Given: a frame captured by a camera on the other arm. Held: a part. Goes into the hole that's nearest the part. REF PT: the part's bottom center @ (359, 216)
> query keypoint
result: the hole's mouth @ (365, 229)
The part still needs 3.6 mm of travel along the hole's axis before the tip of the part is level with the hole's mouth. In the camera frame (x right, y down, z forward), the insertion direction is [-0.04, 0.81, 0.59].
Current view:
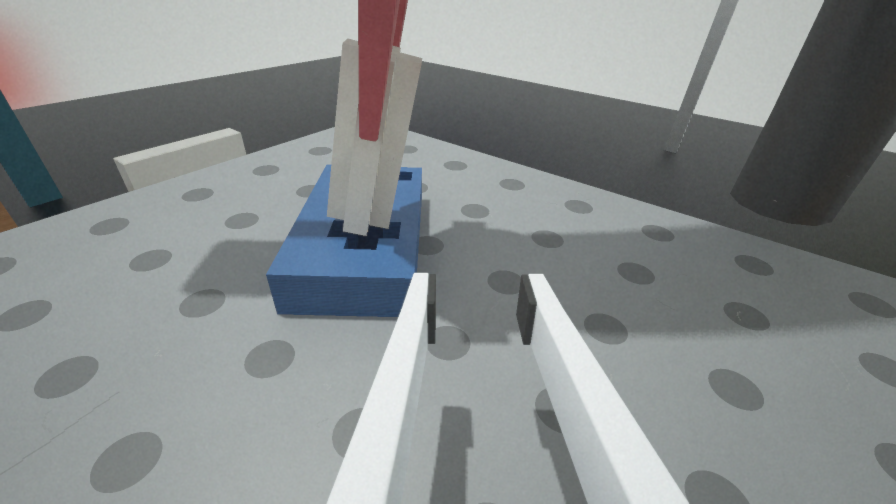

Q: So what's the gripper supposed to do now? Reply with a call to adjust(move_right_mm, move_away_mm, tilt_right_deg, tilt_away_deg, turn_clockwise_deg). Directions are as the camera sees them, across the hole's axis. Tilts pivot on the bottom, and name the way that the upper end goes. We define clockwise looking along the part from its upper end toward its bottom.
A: adjust(2.3, -6.5, -11, 2, 0)
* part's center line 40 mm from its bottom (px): (370, 144)
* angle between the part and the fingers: 3.9 deg
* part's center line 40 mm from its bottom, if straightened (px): (352, 142)
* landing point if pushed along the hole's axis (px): (360, 222)
